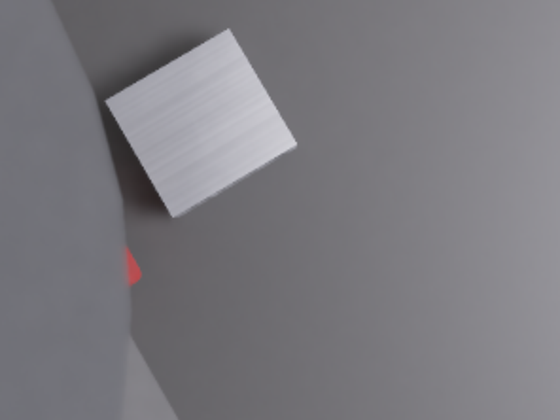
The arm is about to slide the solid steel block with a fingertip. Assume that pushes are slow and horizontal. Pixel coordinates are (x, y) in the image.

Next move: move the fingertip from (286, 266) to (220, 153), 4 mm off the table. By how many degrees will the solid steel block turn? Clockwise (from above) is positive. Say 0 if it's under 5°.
0
